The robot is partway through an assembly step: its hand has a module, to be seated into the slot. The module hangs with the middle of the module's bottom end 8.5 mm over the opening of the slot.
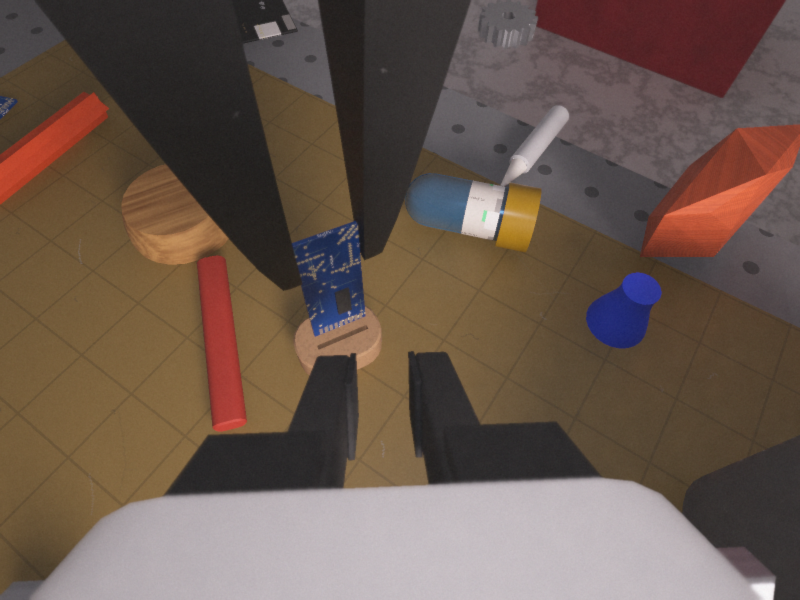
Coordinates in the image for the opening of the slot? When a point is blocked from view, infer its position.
(342, 337)
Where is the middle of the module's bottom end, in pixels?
(339, 325)
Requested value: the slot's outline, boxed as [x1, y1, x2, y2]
[316, 324, 368, 349]
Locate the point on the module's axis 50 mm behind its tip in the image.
(325, 239)
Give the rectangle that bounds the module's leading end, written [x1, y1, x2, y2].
[313, 313, 365, 337]
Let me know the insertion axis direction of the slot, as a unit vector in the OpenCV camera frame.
[-0.01, 0.51, 0.86]
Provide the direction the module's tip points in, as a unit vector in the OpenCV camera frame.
[-0.01, 0.55, 0.83]
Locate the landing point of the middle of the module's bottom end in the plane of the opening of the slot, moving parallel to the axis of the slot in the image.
(341, 335)
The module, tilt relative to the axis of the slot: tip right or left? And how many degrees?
Left, 1°
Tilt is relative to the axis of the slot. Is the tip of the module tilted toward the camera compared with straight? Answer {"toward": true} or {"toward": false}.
{"toward": true}
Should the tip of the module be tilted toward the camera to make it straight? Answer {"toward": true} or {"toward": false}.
{"toward": false}
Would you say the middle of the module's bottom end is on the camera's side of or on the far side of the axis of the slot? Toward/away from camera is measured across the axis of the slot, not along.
Far side
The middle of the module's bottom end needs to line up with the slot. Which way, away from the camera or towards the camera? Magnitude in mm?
Towards, 0.9 mm
